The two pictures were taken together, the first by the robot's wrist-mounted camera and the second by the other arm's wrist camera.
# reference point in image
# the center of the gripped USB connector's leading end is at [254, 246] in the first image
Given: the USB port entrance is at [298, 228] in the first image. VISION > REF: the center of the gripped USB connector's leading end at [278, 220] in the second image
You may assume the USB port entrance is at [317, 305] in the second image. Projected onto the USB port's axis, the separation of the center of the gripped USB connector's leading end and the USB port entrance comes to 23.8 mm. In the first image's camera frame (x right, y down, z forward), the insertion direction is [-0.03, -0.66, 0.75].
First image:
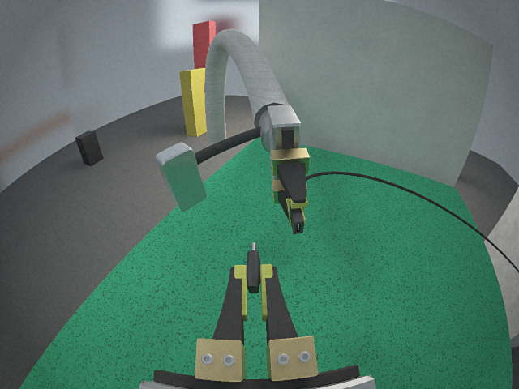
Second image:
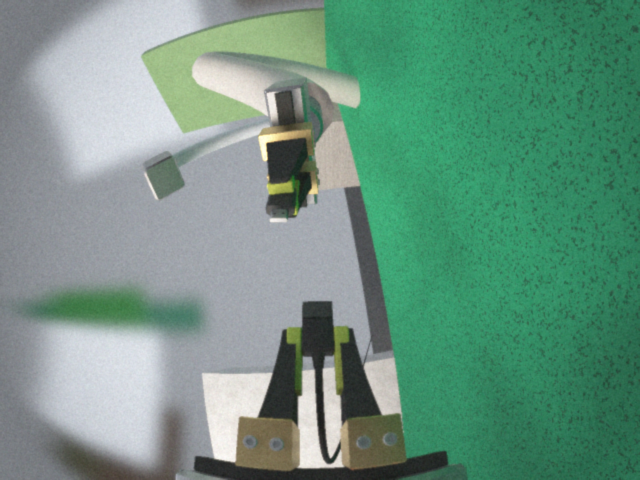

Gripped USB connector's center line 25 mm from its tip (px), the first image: [253, 286]
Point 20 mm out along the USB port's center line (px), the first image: [303, 251]
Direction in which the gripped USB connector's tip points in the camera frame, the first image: [0.01, -0.66, 0.75]
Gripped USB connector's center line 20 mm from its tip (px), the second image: [283, 195]
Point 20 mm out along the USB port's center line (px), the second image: [316, 272]
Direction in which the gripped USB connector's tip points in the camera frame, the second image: [0.01, 0.69, -0.72]
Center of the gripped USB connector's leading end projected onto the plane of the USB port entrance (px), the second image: [271, 259]
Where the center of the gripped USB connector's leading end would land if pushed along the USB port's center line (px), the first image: [253, 216]
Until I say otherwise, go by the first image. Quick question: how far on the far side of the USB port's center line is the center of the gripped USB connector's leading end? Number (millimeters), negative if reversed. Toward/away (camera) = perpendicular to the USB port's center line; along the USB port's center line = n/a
-18.5
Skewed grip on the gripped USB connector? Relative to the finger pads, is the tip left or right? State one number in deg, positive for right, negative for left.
2.5
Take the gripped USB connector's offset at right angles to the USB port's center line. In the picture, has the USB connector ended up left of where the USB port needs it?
Yes
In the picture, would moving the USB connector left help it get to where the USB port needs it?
No
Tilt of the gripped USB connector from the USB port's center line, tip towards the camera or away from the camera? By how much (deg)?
Towards, 0.3°
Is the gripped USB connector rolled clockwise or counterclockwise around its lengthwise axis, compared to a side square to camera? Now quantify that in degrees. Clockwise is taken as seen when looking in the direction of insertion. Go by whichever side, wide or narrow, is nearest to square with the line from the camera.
Unclear from this view: somewhere between 5.0° clockwise and 27.0° counterclockwise. A closer look or another angle would help.
